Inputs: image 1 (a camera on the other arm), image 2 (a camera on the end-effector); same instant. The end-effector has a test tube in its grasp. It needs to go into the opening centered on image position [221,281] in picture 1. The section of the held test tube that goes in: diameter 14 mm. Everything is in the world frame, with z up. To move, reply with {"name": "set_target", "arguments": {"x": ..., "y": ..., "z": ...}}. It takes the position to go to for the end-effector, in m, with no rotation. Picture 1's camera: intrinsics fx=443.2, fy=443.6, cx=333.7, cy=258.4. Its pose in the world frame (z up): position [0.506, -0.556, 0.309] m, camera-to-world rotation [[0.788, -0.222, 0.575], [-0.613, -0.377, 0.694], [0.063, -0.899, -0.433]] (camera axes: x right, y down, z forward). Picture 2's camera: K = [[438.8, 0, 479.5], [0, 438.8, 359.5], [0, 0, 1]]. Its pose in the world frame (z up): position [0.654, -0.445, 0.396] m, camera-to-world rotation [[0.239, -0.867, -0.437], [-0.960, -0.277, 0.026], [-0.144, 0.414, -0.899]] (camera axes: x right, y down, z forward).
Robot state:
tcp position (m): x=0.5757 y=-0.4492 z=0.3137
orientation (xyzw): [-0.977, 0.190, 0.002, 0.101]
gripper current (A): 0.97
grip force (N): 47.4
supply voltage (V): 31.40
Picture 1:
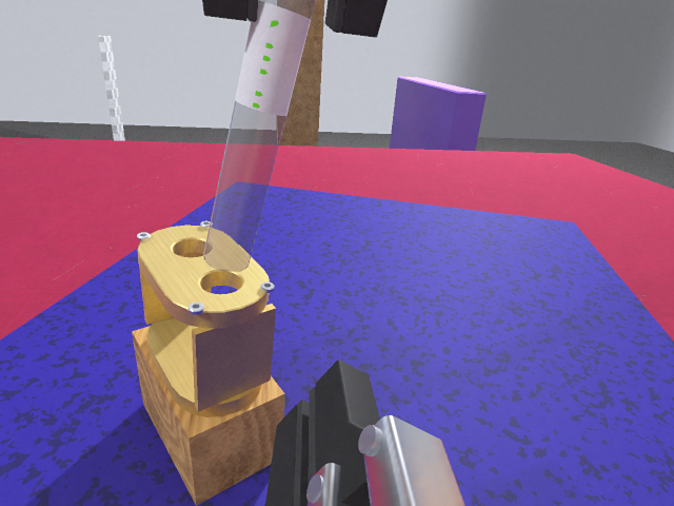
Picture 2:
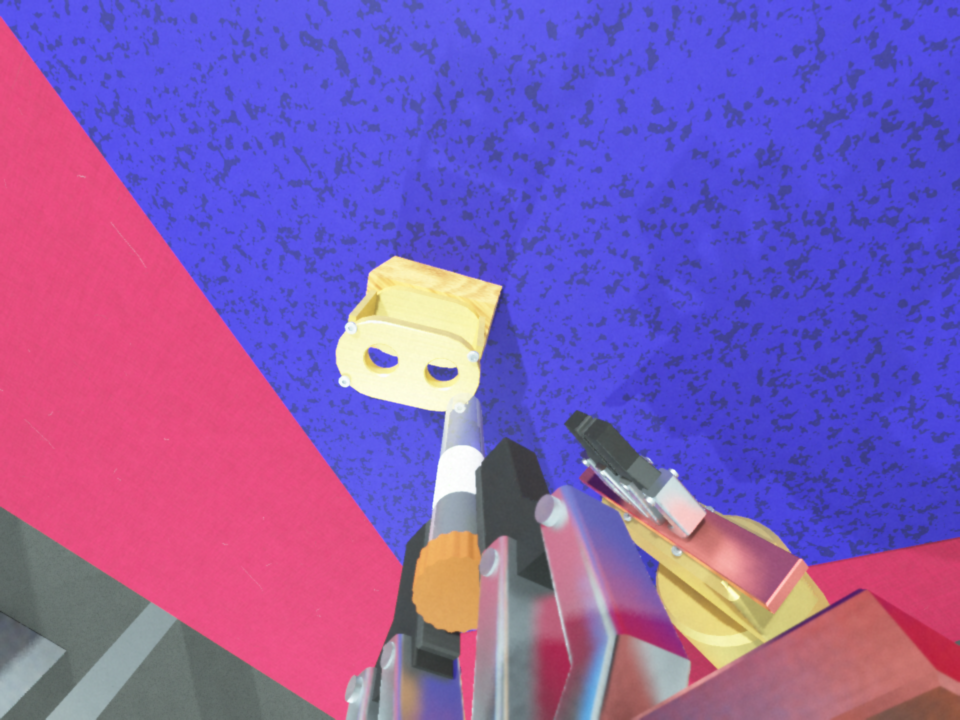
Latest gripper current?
0.97 A

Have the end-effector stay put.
{"name": "set_target", "arguments": {"x": 0.5757, "y": -0.4492, "z": 0.3137}}

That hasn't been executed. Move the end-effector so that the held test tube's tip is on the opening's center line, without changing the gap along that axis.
{"name": "set_target", "arguments": {"x": 0.5799, "y": -0.4373, "z": 0.3150}}
